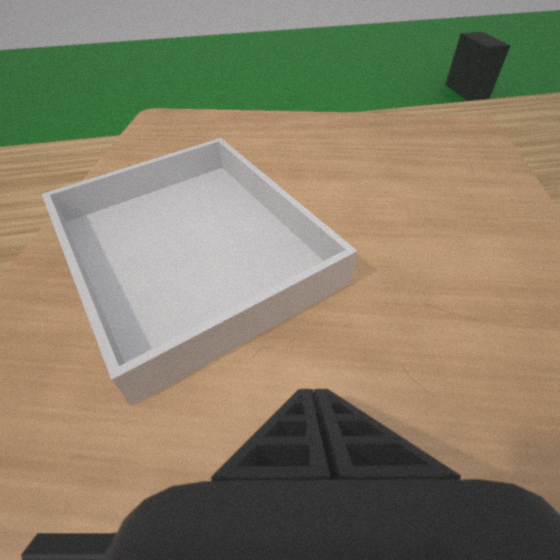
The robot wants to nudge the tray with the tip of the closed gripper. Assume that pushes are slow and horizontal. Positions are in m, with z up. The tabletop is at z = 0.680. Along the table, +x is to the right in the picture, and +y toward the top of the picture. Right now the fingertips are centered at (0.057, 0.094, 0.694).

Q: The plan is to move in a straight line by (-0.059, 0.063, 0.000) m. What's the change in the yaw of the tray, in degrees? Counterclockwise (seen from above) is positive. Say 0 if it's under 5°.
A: -10
